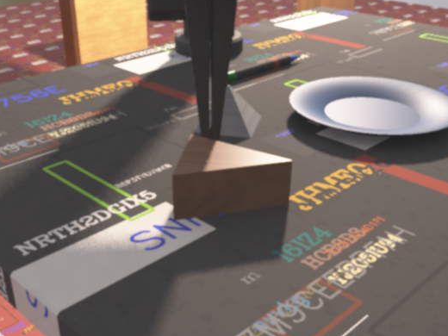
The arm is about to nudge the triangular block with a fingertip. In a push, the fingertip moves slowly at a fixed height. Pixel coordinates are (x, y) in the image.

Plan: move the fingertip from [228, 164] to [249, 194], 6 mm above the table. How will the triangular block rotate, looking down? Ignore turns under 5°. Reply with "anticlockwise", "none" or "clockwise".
clockwise

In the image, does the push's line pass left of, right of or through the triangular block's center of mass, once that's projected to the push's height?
Right of it

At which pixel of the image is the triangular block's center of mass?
[218, 177]

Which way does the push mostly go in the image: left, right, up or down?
down
